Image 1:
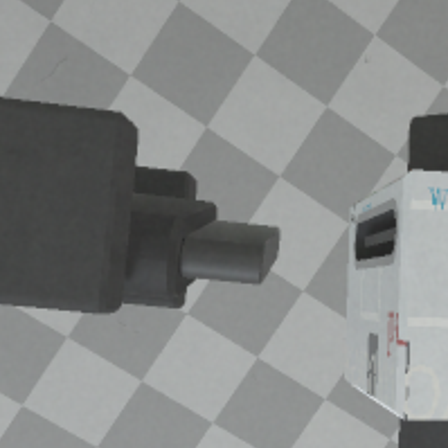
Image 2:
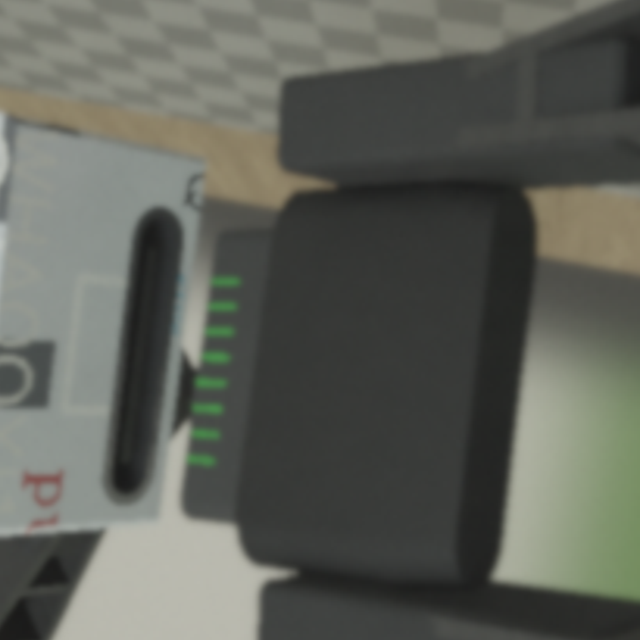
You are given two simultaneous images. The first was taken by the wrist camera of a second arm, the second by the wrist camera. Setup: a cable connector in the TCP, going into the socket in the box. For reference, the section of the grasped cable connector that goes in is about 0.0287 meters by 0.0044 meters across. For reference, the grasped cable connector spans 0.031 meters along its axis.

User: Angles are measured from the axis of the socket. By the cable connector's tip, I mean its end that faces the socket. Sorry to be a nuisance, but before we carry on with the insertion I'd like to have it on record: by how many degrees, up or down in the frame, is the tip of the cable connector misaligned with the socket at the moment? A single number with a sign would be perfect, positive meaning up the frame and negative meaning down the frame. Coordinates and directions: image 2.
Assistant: -7°
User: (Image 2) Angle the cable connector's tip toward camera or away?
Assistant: away
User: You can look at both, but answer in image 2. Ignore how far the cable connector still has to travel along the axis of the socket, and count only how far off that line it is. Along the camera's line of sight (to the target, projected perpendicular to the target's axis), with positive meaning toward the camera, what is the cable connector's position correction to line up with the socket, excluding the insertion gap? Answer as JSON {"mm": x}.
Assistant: {"mm": -2.5}
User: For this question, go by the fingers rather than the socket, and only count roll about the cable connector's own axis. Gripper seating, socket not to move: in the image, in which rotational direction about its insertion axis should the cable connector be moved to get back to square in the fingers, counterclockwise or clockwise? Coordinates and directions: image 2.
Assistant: Counterclockwise
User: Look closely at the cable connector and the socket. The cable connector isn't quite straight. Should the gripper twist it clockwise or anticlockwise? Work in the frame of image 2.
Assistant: anticlockwise
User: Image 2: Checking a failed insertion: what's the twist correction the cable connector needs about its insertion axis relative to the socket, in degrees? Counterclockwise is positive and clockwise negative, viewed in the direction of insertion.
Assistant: 9°
